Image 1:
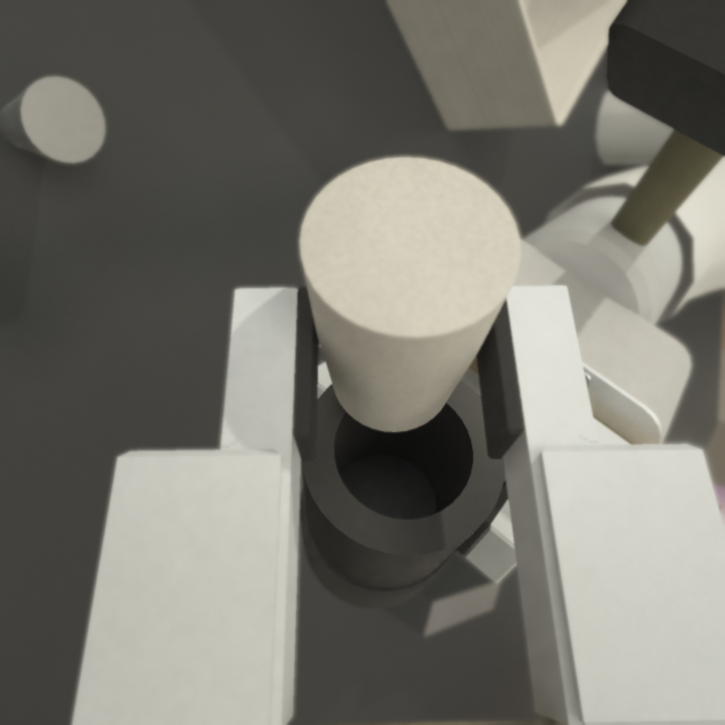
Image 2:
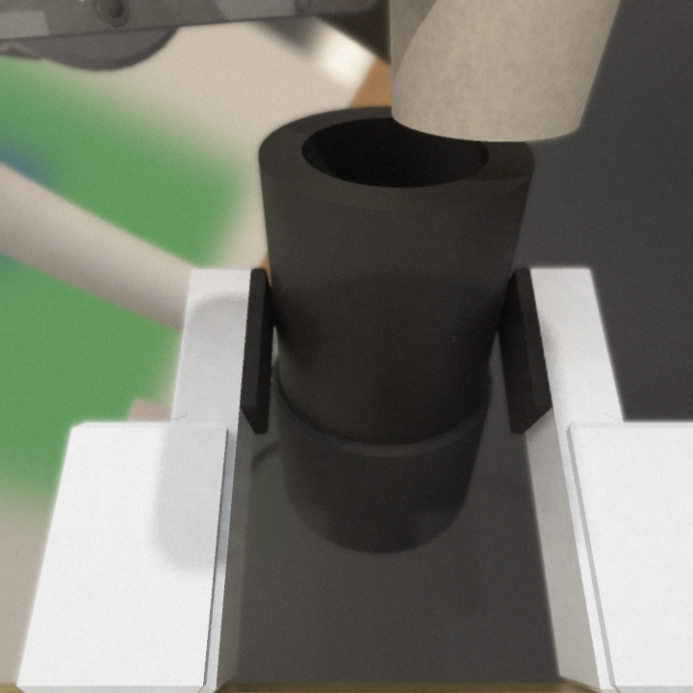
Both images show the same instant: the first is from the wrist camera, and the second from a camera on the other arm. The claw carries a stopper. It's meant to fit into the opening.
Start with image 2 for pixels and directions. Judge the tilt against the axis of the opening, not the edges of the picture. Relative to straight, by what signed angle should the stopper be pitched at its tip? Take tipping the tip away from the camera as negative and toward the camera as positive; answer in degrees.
-4°
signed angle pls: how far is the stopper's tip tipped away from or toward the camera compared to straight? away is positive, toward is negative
-4°
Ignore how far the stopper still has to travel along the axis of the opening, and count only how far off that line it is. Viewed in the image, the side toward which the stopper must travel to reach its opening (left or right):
Left
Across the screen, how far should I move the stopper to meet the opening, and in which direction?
9.8 mm to the left
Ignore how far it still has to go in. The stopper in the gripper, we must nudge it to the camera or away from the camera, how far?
Away from the camera, 5.1 mm.
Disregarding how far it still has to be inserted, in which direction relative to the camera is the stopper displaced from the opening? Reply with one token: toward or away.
toward
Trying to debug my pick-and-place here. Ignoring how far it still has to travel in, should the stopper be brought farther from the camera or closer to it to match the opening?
Farther
